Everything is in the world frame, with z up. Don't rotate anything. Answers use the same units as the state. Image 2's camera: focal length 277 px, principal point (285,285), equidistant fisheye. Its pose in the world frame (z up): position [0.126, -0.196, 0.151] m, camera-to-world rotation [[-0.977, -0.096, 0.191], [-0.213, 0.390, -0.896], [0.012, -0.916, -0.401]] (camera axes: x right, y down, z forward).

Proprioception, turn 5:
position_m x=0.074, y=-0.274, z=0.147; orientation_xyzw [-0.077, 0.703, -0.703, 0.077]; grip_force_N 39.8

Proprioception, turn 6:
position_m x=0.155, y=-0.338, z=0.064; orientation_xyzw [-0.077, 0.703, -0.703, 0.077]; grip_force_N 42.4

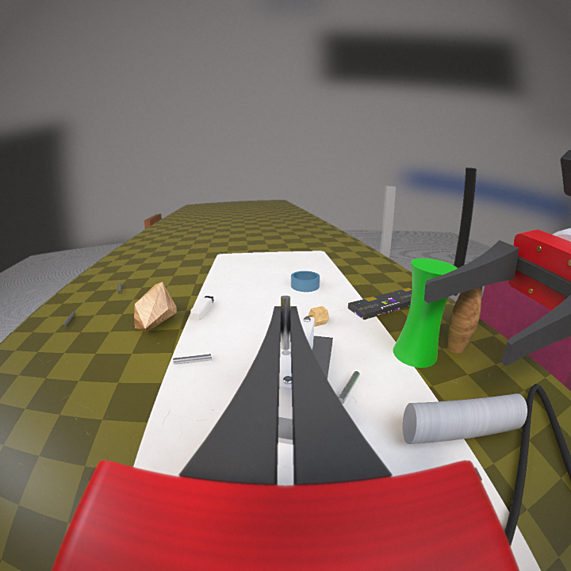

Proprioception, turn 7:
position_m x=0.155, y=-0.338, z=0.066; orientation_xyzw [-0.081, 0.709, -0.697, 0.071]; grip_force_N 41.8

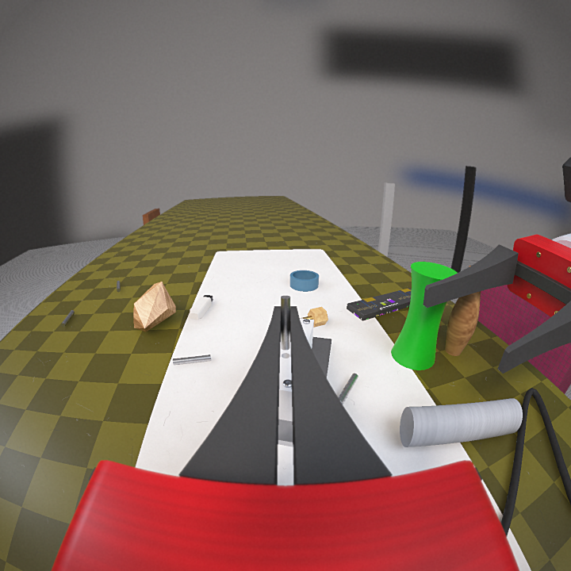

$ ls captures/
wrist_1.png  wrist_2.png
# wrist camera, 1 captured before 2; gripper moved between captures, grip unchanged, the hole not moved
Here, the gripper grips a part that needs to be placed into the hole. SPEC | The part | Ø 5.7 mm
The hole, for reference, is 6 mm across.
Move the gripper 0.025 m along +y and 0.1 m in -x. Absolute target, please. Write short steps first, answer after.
Now at x=0.155, y=-0.338, z=0.066
Move by x=-0.100, y=0.025, z=0.000
x: 0.155 - 0.100 = 0.055
y: -0.338 + 0.025 = -0.313
z: 0.066 + 0.000 = 0.066
Answer: x=0.055, y=-0.313, z=0.066
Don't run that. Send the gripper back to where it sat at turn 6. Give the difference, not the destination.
x=0.000, y=0.000, z=-0.002
